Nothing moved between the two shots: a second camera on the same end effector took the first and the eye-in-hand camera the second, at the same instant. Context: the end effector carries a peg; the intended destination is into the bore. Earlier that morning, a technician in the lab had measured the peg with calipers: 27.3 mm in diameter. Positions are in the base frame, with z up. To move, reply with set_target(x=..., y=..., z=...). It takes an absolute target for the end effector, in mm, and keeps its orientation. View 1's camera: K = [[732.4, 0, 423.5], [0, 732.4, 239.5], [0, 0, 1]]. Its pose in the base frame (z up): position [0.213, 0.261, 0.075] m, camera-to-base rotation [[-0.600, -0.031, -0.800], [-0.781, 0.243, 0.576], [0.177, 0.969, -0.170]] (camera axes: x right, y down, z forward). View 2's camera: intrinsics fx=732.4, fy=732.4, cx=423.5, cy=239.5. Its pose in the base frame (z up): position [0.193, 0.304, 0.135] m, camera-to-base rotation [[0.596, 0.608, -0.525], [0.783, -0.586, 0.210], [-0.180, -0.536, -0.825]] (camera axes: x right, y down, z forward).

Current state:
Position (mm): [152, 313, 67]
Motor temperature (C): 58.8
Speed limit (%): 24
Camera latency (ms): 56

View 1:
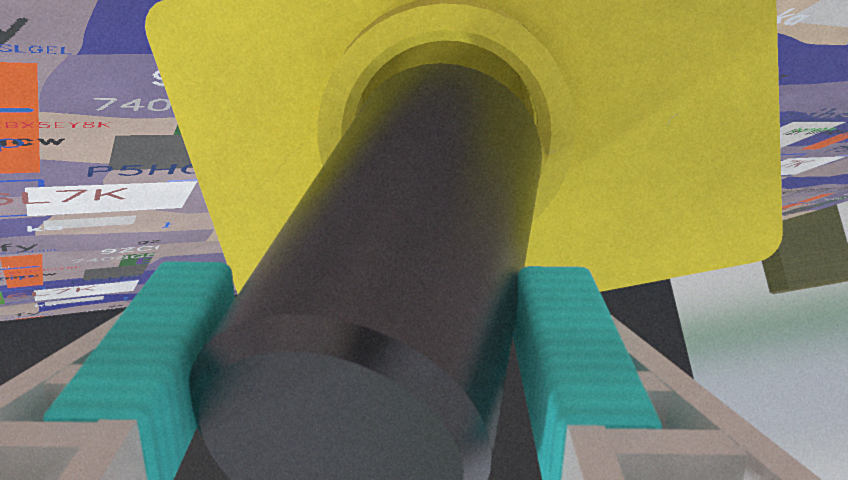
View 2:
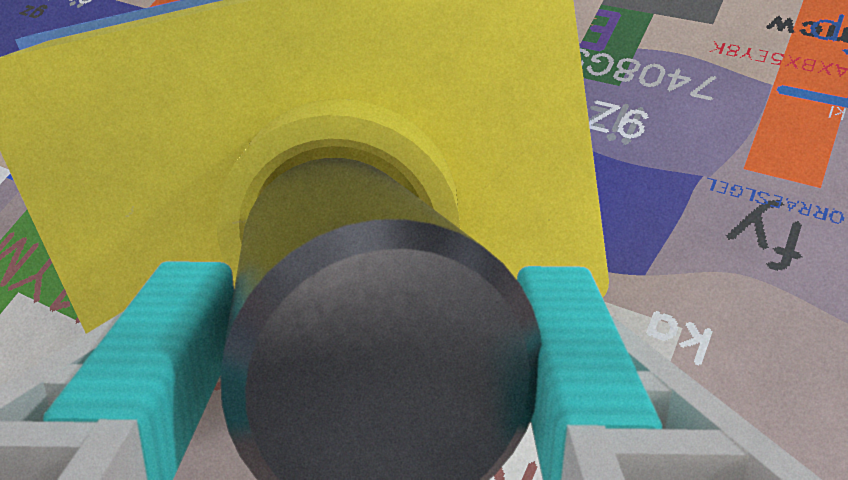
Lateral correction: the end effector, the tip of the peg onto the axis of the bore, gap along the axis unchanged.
set_target(x=152, y=313, z=67)
